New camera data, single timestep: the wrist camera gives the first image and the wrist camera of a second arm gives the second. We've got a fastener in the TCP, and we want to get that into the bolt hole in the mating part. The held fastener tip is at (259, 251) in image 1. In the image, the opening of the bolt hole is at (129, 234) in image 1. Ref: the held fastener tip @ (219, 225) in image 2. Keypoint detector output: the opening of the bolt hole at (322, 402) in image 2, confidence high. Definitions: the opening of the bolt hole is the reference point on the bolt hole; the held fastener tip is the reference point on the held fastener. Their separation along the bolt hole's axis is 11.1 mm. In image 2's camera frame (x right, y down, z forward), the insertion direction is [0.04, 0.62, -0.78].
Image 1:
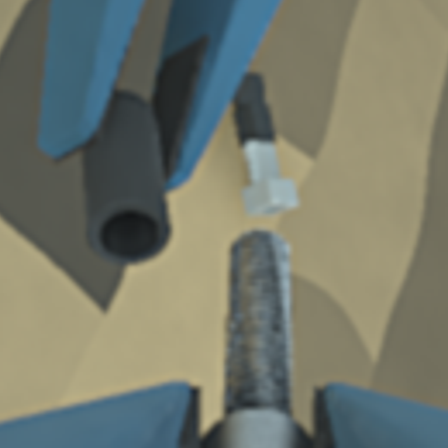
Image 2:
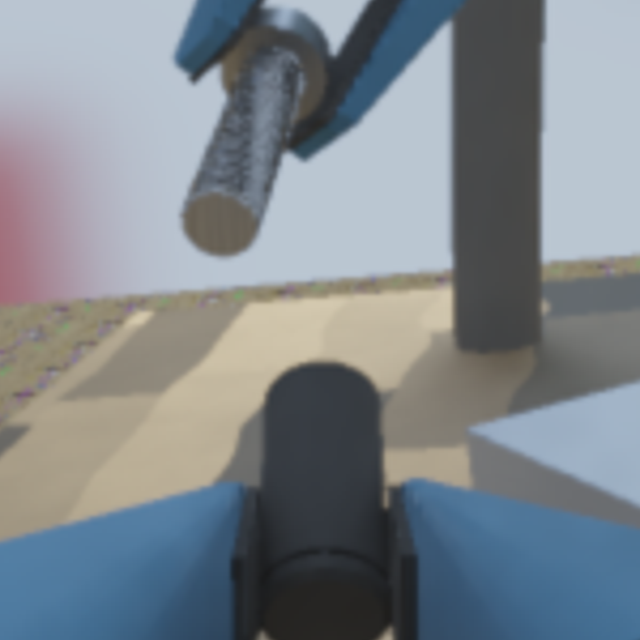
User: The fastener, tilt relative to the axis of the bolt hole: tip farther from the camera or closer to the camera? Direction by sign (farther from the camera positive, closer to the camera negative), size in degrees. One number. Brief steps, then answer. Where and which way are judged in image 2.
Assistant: Tip at (219, 225)
30 mm back along its center line: (266, 93)
If it were straight, that would be at (230, 73)
The difference has a component of 16.4 px farther from the camera
At about 7.85 px/mm, that's 16.4 / 7.85 = 2.1 mm
Its rear end leans asin(2.1 / 30) = 4° that way, so its tip points closer to the camera
Answer: -4

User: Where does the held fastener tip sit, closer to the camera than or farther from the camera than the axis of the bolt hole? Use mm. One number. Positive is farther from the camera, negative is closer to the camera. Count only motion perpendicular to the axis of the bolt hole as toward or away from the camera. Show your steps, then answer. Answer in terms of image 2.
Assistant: Image 2: tip at (219, 225), bolt hole at (322, 402)
Image 1: tip at (259, 251), bolt hole at (129, 234)
Let g be the gap along the axis, d the offset away from image 2's camera, and s the offset to the right in image 2
s ≈ -10.5 mm
In image 2 it looks 17.4 mm out along the axis: 0.65 g - 0.76 d - 0.04 s = 17.4
In image 1 it looks 3.9 mm out along the axis: 0.63 g + 0.62 d - 0.47 s = 3.9
Solving: g = 11.0 mm, d = -12.9 mm
Answer: -12.9

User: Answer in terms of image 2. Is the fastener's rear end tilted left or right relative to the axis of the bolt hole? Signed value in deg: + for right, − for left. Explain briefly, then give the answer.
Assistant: Tip at (219, 225)
30 mm back along its center line: (266, 93)
If it were straight, that would be at (230, 73)
The difference has a component of 36.7 px right
At about 8.93 px/mm, that's 36.7 / 8.93 = 4.1 mm
Its rear end leans asin(4.1 / 30) = 8° that way, so its tip points left
Answer: 8
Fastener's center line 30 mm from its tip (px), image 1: (257, 419)
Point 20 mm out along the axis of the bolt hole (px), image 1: (141, 335)
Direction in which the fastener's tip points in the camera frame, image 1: [-0.02, -0.64, 0.77]
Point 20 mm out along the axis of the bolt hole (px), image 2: (320, 281)
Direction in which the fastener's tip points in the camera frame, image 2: [-0.09, 0.56, -0.83]
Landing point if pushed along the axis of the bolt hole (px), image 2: (214, 293)
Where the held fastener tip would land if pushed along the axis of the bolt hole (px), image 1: (247, 199)

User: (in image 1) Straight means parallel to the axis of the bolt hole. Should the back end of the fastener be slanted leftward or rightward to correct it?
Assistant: It should be slanted rightward.

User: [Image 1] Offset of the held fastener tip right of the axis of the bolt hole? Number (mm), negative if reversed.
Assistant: 16.4

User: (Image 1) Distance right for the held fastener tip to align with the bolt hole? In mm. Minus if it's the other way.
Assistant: -16.4
